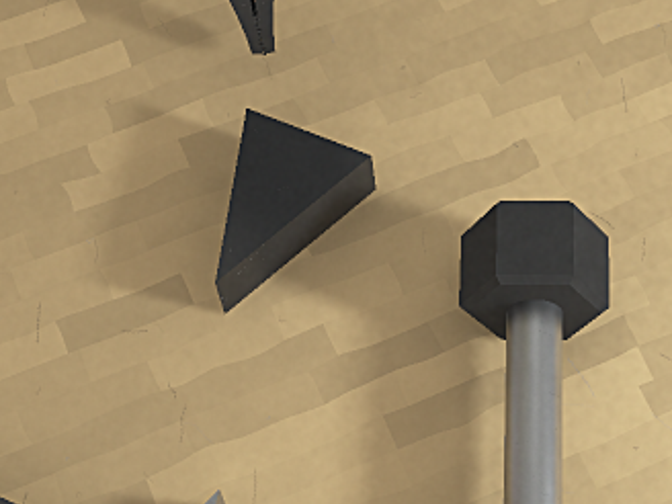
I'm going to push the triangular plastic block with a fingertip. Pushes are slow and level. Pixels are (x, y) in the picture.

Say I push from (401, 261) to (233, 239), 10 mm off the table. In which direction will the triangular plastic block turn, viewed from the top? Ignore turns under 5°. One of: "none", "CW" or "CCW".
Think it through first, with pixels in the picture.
In the picture, it goes mostly left.
The center of mass is at (282, 197). Projected to the push's height, it's at (283, 202).
The push's line passes below the center of mass.
Pushing left, below the center of mass, turns it clockwise.
Answer: CW
